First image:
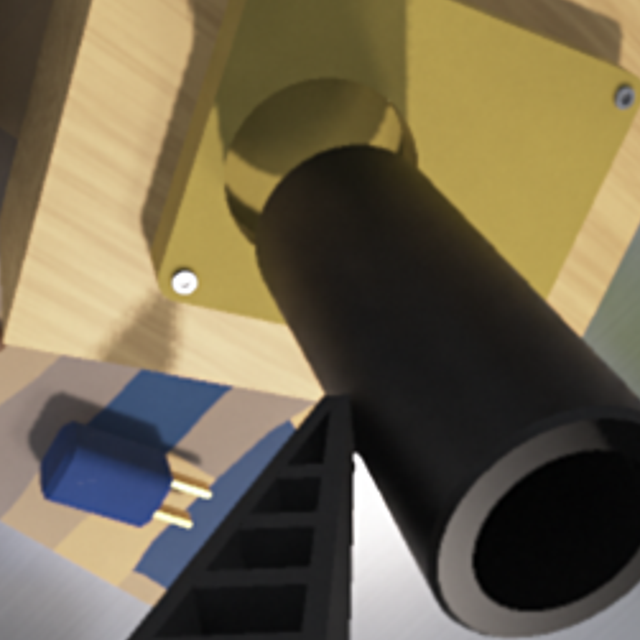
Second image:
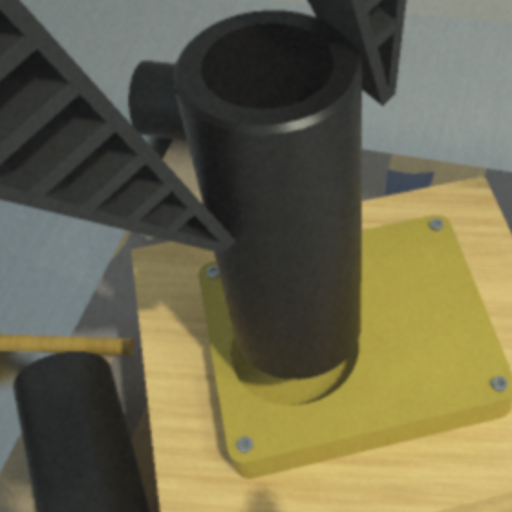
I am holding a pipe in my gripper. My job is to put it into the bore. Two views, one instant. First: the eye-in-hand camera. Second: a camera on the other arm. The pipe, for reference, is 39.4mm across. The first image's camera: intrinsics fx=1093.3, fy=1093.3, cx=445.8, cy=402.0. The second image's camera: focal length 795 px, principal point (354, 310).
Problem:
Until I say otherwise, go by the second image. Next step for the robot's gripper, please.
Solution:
Move the pipe 2 mm to the left and 5 mm away from the viewer. Then slide it straight in.
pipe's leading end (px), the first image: (350, 238)
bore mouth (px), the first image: (323, 177)
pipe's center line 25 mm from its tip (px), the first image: (390, 293)
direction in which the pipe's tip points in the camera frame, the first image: [-0.37, -0.52, 0.77]
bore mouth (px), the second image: (294, 347)
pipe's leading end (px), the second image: (297, 324)
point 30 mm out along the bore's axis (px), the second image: (285, 296)
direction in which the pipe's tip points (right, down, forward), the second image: [0.01, 0.57, 0.82]
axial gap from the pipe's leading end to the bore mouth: 21 mm
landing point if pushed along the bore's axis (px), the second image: (303, 358)
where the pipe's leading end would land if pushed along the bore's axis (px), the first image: (325, 199)

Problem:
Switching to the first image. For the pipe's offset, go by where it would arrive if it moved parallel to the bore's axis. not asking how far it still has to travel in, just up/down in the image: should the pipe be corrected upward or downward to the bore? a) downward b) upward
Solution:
b

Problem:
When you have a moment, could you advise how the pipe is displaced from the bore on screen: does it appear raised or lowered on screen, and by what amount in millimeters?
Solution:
Lowered, 5 mm
